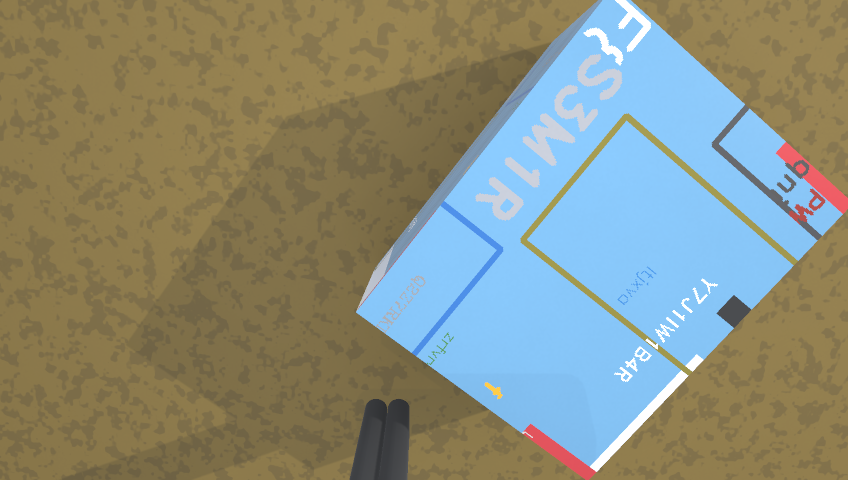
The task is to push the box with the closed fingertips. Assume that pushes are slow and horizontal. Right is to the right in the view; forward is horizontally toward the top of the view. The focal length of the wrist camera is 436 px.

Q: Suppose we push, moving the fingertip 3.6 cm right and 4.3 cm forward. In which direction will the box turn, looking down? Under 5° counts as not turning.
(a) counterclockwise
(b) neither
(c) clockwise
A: b

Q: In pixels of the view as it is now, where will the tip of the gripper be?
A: [509, 281]

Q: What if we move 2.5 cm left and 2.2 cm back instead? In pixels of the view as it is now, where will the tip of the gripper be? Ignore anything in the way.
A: [308, 479]
